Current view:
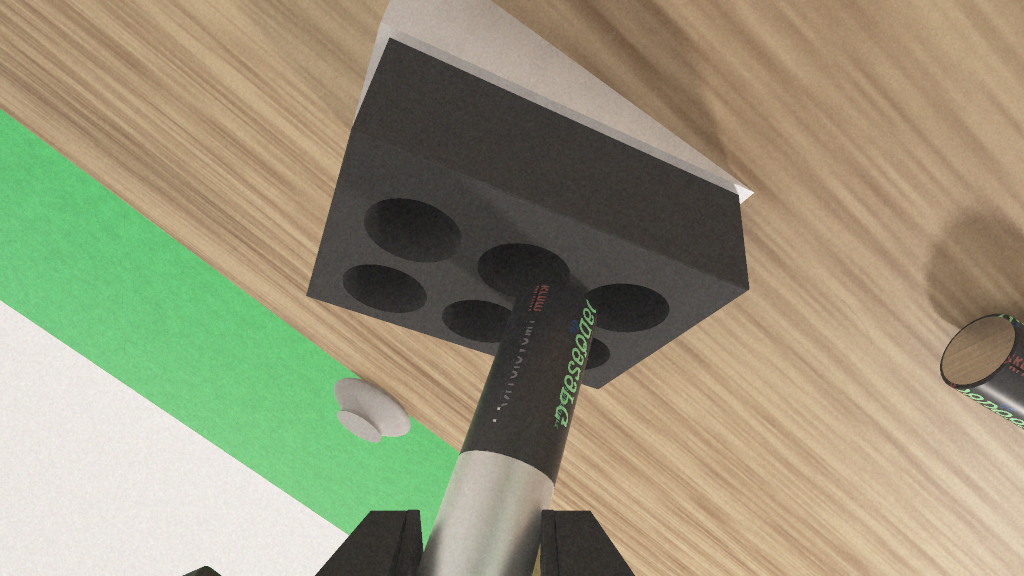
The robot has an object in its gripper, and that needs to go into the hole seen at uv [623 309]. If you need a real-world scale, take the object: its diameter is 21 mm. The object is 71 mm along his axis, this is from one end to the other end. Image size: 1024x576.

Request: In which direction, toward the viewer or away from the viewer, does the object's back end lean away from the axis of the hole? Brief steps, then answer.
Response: If it were straight, the object would be seen about 58° from end-on
It's seen about 55° from end-on
Its back end leans 58 - 55 = 3° toward the viewer, so its tip points away from the viewer
So: toward

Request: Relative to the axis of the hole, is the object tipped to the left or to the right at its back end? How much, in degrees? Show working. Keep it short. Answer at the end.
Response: Tip at (556, 309)
50 mm back along its center line: (496, 503)
If it were straight, that would be at (535, 515)
The difference has a component of 38.3 px to the left
At about 4.9 px/mm, that's 38.3 / 4.9 = 7.8 mm
Its back end leans asin(7.8 / 50) = 9° that way, so its tip points to the right
So: left, 9 degrees
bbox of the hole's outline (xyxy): [578, 283, 669, 332]
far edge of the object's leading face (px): (556, 332)
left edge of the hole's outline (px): (578, 306)
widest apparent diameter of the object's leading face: 84 px
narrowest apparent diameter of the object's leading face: 47 px
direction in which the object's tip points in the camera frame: [0.29, -0.76, 0.58]
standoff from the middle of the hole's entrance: 1.7 mm
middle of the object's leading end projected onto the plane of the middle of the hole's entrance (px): (557, 303)
